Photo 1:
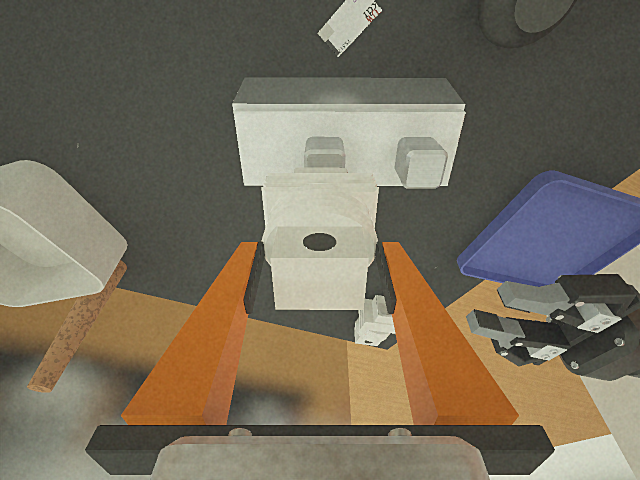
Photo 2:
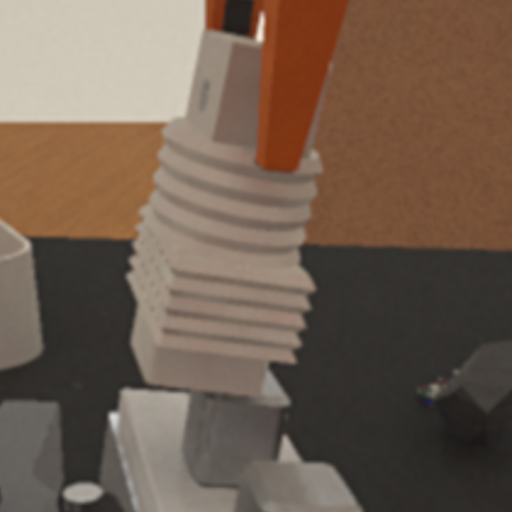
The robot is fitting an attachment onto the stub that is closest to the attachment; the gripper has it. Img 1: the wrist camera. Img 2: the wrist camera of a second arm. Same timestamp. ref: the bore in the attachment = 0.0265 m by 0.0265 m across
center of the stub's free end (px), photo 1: [324, 170]
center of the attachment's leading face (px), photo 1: [320, 193]
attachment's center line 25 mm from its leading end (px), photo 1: [320, 210]
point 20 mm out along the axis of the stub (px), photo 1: [324, 184]
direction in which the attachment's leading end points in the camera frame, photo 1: [0.00, -0.52, 0.85]
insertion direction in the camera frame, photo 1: [0.01, -0.56, 0.83]
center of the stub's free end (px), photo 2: [242, 379]
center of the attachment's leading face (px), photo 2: [193, 368]
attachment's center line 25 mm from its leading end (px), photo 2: [212, 284]
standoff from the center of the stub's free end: 1.4 mm
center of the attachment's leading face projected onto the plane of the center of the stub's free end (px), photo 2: [193, 373]
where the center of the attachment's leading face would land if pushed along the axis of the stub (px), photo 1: [320, 192]
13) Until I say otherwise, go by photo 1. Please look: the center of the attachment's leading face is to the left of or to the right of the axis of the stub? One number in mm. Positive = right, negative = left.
-2.6
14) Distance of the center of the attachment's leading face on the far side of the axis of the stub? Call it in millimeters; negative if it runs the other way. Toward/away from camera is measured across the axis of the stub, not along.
13.9
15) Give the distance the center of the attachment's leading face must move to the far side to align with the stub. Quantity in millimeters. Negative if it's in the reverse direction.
-13.9
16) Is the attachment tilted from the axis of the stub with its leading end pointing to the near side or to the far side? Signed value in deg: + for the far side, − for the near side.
3
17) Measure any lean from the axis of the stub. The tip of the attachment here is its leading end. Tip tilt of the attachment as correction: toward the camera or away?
As correction, the tip should be tilted 3° toward the camera.
